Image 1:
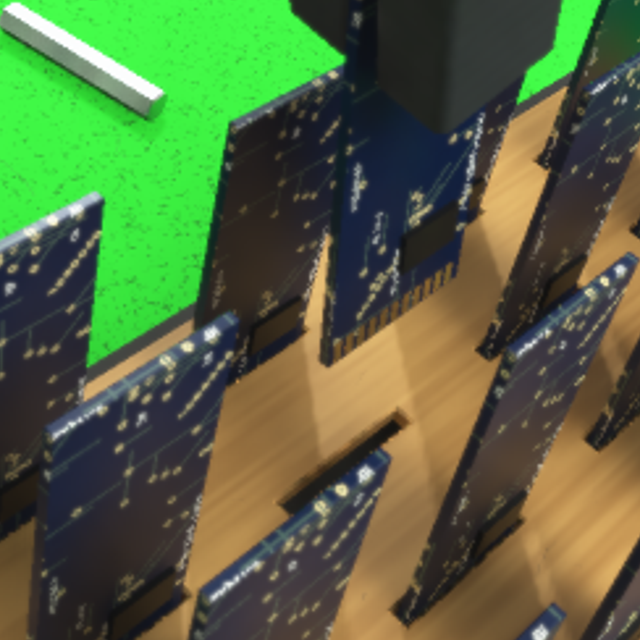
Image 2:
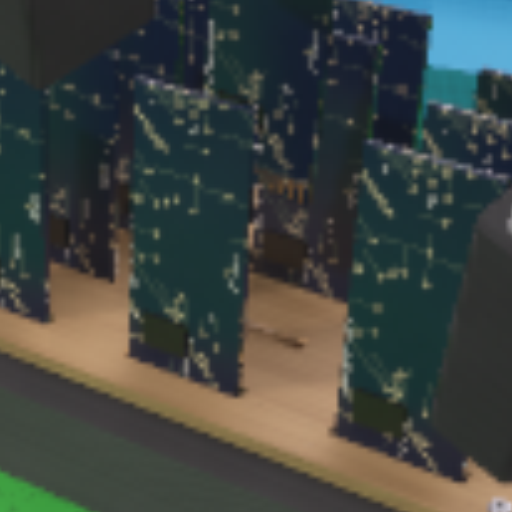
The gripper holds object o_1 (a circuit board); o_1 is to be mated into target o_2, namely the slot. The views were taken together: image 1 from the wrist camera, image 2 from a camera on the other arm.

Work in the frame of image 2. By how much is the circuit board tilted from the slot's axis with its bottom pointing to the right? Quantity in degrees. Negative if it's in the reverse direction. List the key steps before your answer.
Bottom at [254, 182]
30 mm back along its center line: [268, 30]
If it were straight, that would be at [265, 22]
The difference has a component of 4.2 px to the right
At about 5.85 px/mm, that's 4.2 / 5.85 = 0.7 mm
Its tail end leans asin(0.7 / 30) = 1° that way, so its bottom points to the left
Answer: -1
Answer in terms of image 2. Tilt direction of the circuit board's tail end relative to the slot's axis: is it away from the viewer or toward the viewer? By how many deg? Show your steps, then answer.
If it were straight, the circuit board would be seen about 66° from end-on
It's seen about 59° from end-on
Its tail end leans 66 - 59 = 7° toward the viewer, so its bottom points away from the viewer
Answer: 7° toward
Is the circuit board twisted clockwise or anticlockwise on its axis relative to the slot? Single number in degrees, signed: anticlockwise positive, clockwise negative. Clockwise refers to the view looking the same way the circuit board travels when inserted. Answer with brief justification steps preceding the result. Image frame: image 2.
Across its bottom, its midline runs from [202, 161] to [309, 205]
Matched to the slot, that would run from [201, 161] to [310, 204]
So it's rolled about 2° clockwise
Answer: -2
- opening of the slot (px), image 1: [346, 459]
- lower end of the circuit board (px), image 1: [389, 318]
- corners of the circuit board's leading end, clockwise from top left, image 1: [318, 362], [447, 270], [456, 277], [327, 369]
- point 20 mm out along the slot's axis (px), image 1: [374, 369]
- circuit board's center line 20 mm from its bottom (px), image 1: [404, 204]
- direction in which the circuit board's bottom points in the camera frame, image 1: [-0.07, 0.75, 0.66]
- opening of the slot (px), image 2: [246, 325]
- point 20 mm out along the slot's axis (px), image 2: [252, 231]
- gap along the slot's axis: 30.0 mm
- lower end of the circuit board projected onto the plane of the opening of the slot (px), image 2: [245, 325]
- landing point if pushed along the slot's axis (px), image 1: [345, 457]
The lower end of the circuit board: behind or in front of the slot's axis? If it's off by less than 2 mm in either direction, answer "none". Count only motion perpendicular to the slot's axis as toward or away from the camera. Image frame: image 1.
none
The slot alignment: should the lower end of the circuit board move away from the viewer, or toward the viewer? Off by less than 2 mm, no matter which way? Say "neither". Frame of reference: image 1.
neither
